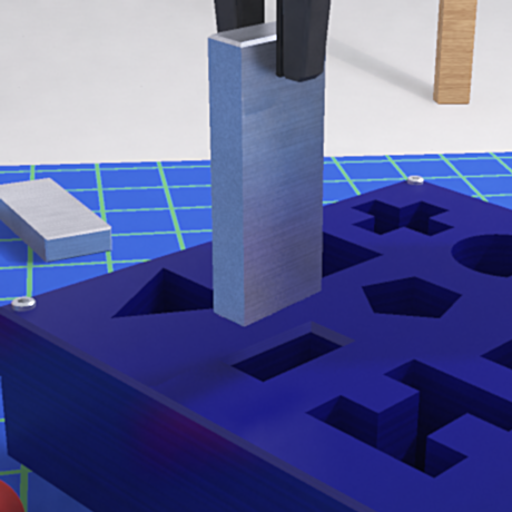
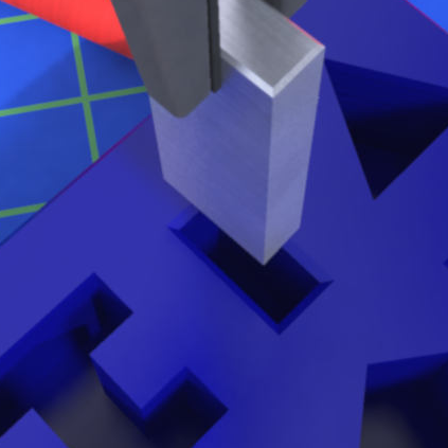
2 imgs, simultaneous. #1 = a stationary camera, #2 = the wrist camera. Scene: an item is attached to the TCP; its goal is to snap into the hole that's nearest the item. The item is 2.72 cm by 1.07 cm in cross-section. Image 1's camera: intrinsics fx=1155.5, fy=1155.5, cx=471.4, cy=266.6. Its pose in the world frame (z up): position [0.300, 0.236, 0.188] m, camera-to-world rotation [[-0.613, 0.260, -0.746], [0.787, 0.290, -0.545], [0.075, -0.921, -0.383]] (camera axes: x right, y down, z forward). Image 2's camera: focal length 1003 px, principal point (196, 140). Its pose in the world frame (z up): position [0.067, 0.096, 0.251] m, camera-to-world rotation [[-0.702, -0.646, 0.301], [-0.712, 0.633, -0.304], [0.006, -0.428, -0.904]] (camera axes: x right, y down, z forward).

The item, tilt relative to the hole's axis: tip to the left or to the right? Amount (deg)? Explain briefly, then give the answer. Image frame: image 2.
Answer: Tip at (230, 204)
50 mm back along its center line: (227, 83)
If it were straight, that would be at (242, 85)
The difference has a component of 15.4 px to the left
At about 6.4 px/mm, that's 15.4 / 6.4 = 2.4 mm
Its upper end leans asin(2.4 / 50) = 3° that way, so its tip points to the right
Final answer: 3° right
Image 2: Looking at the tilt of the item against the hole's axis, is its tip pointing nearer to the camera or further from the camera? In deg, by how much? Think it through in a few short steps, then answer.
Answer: Tip at (230, 204)
50 mm back along its center line: (227, 83)
If it were straight, that would be at (242, 85)
The difference has a component of 0.0 px further from the camera
At about 5.63 px/mm, that's 0.0 / 5.63 = 0.0 mm
Its upper end leans asin(0.0 / 50) = 0° that way
Final answer: 0°
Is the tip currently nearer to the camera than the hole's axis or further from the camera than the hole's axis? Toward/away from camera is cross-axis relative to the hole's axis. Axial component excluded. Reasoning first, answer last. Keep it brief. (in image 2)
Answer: Image 2: tip at (230, 204), hole at (249, 252)
Image 1: tip at (268, 303), hole at (288, 349)
Let g be the gap along the axis, d the offset away from image 2's camera, and s the offset to the right in image 2
s ≈ -5.1 mm
In image 2 it looks 9.0 mm out along the axis: 0.33 g + 0.94 d + 0.03 s = 9.0
In image 1 it looks 11.7 mm out along the axis: 0.89 g + 0.07 d + 0.45 s = 11.7
Solving: g = 15.4 mm, d = 4.3 mm
Final answer: further
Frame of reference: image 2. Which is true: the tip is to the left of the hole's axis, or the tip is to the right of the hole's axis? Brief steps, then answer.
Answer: Tip at (230, 204), hole at (249, 252)
Gap along the axis ≈ 15.3 mm
Pushed straight in, it lands at (228, 230)
Its miss has a component of 23.9 px to the left
Scale that way ≈ 4.68 px/mm
Offset = 23.9 / 4.68 = 5.1 mm
Final answer: left
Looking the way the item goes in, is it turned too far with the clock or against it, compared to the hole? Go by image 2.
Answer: Against it
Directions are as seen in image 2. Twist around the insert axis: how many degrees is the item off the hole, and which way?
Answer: 2°, counterclockwise
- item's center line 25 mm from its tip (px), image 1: (268, 213)
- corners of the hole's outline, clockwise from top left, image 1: (228, 359), (310, 325), (345, 340), (263, 376)
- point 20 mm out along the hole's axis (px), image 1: (289, 280)
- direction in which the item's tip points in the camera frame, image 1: [-0.07, 0.90, 0.43]
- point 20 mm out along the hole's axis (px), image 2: (254, 219)
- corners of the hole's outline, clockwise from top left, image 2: (178, 226), (221, 187), (321, 279), (278, 322)
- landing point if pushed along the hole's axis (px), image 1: (268, 357)
